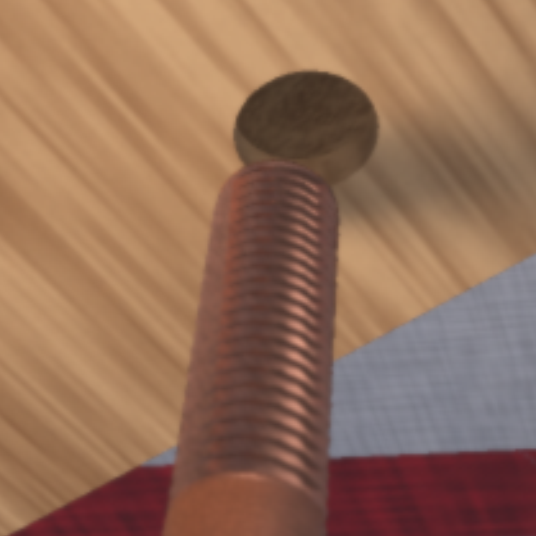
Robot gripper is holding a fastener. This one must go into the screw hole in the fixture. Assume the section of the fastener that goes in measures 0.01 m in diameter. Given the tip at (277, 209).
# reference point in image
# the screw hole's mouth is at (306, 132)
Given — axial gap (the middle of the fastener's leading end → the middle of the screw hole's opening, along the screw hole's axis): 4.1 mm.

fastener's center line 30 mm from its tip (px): (250, 474)
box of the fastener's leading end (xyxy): [216, 158, 338, 259]
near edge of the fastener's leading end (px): (270, 157)
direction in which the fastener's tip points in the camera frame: [0.10, -0.55, 0.83]
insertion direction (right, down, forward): [-0.03, -0.60, 0.80]
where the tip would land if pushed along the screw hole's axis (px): (273, 178)
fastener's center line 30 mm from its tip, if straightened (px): (308, 497)
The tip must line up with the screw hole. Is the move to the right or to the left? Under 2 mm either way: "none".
right
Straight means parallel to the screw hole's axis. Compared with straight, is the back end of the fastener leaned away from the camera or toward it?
Toward the camera
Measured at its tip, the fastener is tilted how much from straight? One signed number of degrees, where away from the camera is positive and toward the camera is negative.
+5°
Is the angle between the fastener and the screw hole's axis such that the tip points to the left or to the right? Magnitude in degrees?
right, 7°
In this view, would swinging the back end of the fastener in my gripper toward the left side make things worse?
Yes
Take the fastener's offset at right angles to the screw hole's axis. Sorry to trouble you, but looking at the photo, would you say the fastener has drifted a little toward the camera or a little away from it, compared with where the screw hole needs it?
away
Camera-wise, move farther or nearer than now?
Nearer
